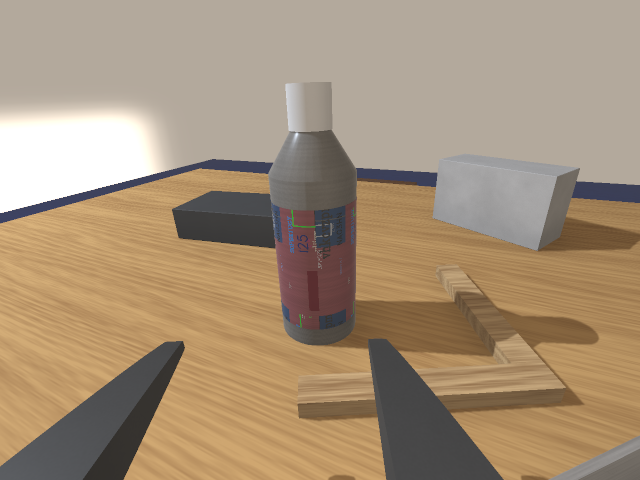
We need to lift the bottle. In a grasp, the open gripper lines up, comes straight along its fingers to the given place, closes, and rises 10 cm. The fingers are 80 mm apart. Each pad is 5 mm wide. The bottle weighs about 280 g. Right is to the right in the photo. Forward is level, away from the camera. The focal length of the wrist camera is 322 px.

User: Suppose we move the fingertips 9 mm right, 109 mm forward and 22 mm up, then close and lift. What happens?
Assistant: It's held firmly, and lifts cleanly.
